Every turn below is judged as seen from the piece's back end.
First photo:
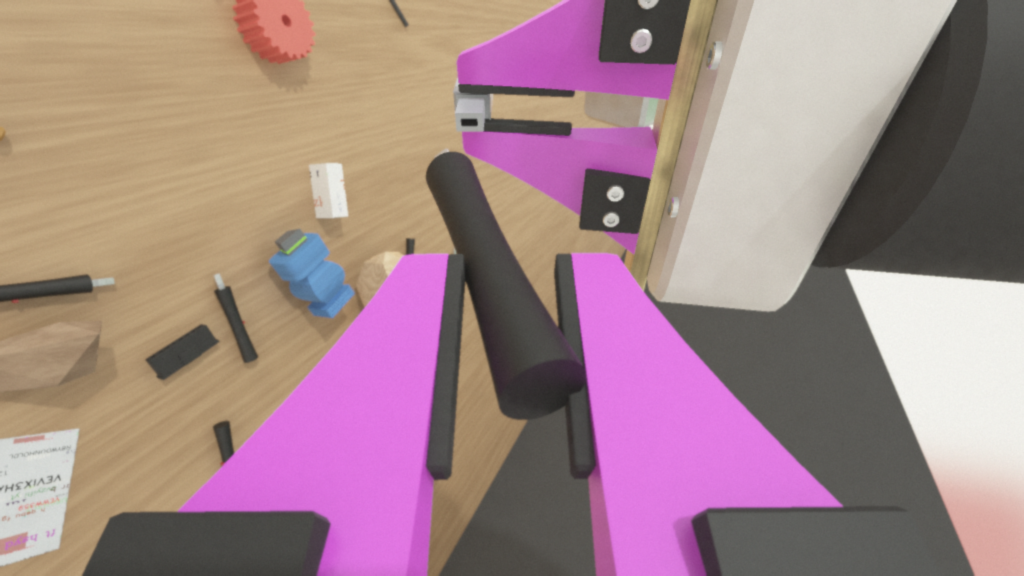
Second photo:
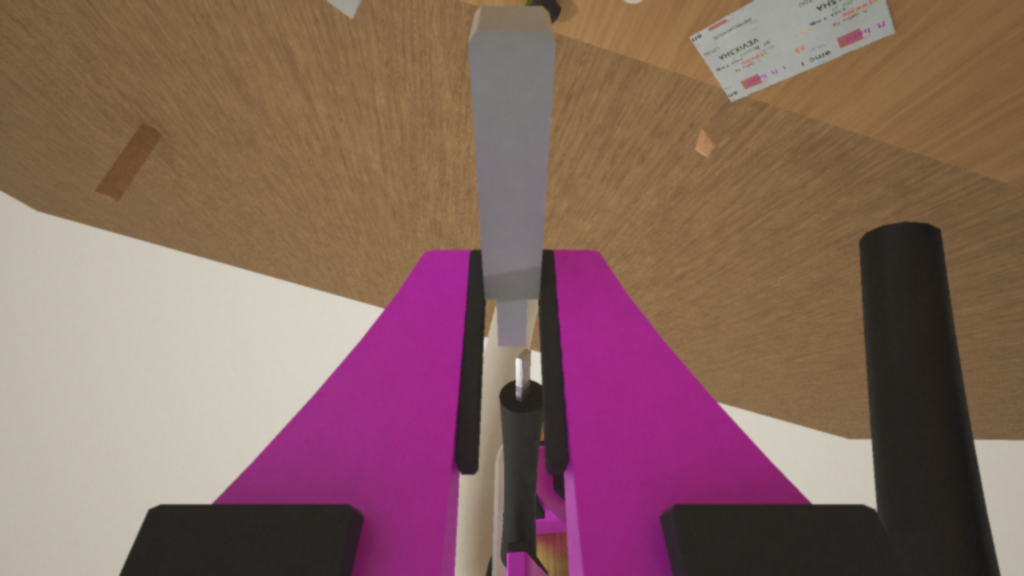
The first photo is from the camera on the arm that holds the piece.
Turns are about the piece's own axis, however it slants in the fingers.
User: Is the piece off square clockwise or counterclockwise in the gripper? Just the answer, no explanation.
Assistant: Counterclockwise
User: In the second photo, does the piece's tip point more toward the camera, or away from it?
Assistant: Toward
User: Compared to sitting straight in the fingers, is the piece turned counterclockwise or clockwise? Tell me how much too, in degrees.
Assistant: Counterclockwise, 30 degrees
